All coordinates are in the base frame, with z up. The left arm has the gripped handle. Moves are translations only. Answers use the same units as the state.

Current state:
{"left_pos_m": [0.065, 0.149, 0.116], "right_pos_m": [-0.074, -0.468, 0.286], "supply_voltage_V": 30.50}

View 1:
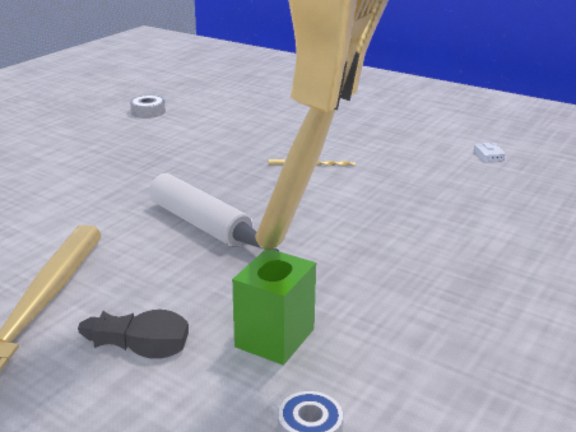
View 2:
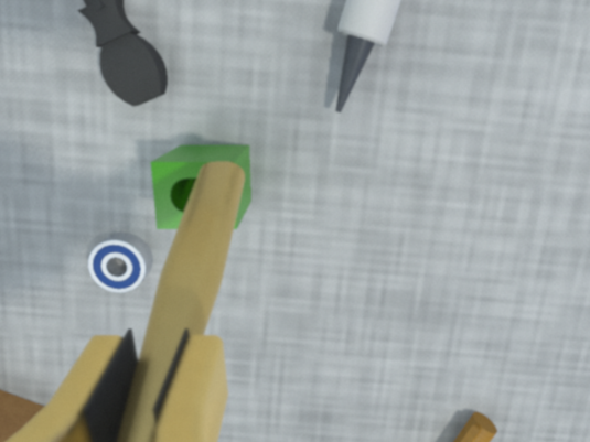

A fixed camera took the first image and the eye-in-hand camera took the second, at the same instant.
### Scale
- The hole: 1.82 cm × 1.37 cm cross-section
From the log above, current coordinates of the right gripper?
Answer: [-0.074, -0.468, 0.286]
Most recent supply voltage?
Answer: 30.50 V
